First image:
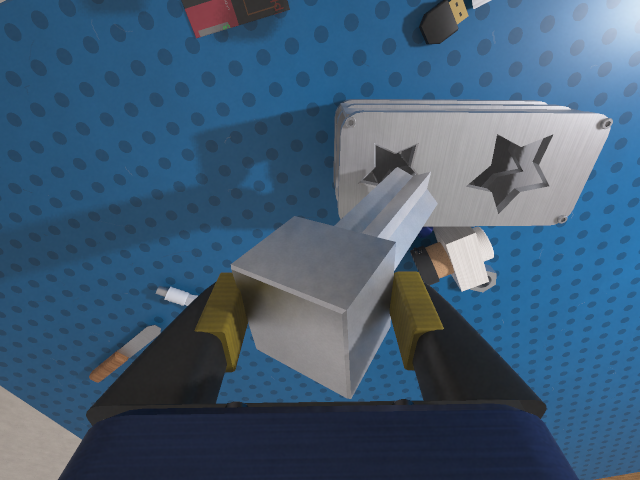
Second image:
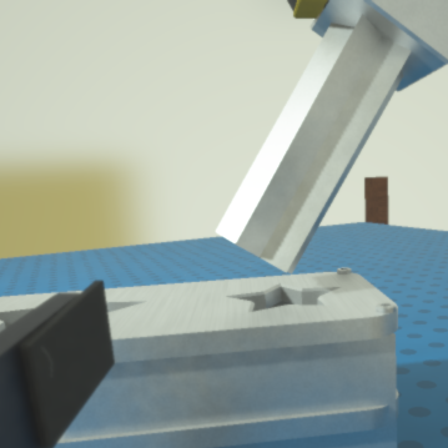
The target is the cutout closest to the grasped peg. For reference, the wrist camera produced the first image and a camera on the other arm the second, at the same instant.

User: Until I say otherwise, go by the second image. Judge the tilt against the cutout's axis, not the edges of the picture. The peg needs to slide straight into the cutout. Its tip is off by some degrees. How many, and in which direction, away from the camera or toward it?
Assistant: 7 degrees, toward the camera.
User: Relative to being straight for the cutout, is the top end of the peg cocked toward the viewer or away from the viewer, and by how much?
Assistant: Away from the viewer, 7°
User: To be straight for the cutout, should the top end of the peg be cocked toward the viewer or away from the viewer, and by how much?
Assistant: Toward the viewer, 7°
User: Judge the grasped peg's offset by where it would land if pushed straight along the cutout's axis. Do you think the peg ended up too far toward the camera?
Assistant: No
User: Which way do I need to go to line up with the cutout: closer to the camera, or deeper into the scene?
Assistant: Closer to the camera.
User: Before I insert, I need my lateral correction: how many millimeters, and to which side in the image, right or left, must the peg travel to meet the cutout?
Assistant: 9.4 mm, right
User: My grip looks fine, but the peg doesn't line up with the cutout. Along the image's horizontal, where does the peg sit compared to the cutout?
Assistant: To the left of it.
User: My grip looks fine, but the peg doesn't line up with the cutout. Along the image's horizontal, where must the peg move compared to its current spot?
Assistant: To the right of it.
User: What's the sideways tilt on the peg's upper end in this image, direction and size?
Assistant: Right, 33°
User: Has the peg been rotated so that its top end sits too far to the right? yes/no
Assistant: yes
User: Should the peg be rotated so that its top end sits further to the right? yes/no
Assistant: no
